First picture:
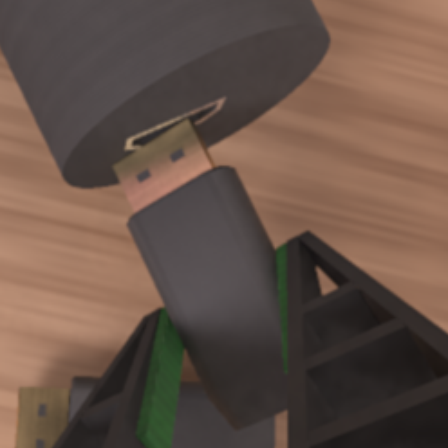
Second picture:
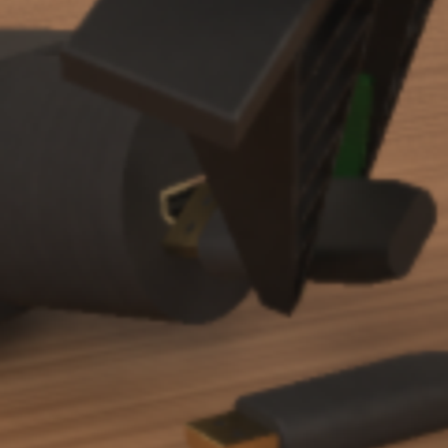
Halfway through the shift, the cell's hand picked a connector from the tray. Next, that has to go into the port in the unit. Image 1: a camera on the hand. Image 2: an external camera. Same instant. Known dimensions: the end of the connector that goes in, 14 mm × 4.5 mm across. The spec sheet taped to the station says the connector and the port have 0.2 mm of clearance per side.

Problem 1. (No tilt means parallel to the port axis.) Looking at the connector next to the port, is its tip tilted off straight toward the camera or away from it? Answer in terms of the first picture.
Its tip is tilted off away from the camera.
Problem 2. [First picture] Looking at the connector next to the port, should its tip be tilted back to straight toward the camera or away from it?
Its tip should be tilted back toward the camera.
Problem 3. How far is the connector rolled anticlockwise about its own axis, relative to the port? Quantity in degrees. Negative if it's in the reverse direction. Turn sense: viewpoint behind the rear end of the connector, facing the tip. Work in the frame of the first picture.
31
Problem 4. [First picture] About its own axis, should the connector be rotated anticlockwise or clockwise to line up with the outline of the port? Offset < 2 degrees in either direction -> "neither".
clockwise
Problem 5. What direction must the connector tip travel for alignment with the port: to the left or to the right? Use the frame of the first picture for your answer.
right
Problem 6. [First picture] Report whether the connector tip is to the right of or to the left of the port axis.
left
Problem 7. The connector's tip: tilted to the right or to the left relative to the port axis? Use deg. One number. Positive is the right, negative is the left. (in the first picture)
1
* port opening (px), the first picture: (173, 126)
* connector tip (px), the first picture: (154, 143)
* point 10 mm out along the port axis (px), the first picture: (202, 185)
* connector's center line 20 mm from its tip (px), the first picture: (209, 258)
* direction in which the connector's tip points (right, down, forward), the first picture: [-0.42, -0.90, 0.10]
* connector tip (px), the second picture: (184, 223)
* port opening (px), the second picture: (192, 199)
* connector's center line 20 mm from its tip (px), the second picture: (281, 227)
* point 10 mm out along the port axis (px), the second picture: (241, 203)
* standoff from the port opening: 0.2 mm
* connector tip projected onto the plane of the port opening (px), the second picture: (183, 222)
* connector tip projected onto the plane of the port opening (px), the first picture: (153, 141)
